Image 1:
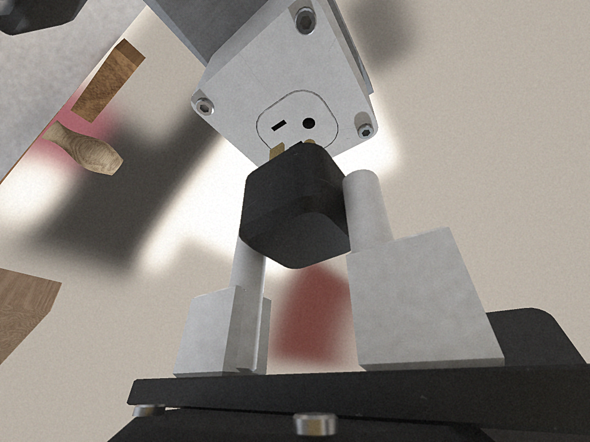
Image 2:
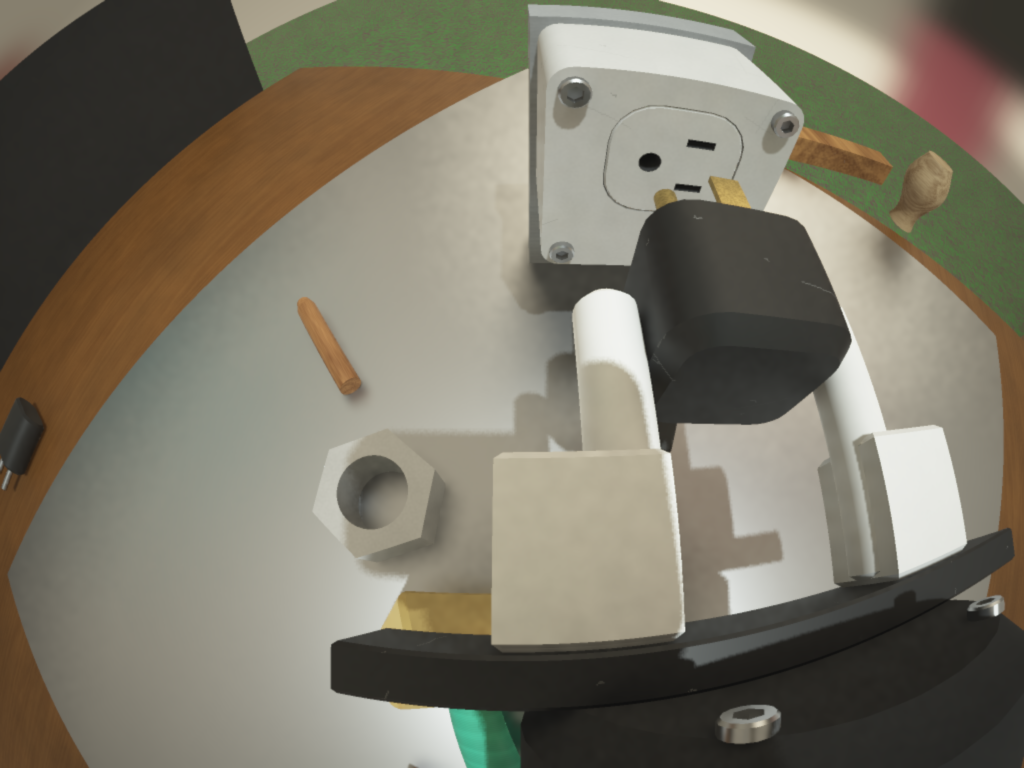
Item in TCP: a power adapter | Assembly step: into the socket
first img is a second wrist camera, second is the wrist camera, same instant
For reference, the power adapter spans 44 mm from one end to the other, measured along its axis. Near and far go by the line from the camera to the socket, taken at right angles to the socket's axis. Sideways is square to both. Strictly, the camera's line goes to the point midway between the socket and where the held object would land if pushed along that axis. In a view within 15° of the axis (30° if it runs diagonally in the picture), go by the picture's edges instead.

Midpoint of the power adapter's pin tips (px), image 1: (297, 150)
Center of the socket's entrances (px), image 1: (297, 130)
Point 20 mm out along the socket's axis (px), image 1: (296, 162)
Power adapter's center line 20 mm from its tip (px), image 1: (299, 186)
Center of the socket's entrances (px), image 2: (674, 164)
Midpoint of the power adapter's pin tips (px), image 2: (691, 199)
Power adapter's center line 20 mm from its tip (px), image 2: (714, 270)
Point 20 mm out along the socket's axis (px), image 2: (699, 221)
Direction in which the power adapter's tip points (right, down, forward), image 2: [0.06, -0.89, 0.45]
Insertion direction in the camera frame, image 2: [0.00, -0.89, 0.45]
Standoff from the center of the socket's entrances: 13 mm
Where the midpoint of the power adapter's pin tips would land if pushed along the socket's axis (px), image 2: (674, 164)
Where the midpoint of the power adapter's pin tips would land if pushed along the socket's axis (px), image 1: (297, 130)
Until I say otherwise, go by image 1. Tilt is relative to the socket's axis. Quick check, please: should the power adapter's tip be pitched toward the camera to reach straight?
Yes
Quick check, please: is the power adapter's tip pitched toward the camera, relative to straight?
No
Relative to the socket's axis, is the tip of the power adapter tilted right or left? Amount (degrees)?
Left, 3°
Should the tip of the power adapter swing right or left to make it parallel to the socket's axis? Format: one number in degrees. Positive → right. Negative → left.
+3
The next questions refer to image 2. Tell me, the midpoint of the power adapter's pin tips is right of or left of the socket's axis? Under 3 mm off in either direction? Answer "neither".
neither
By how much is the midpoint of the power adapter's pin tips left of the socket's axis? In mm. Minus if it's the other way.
0
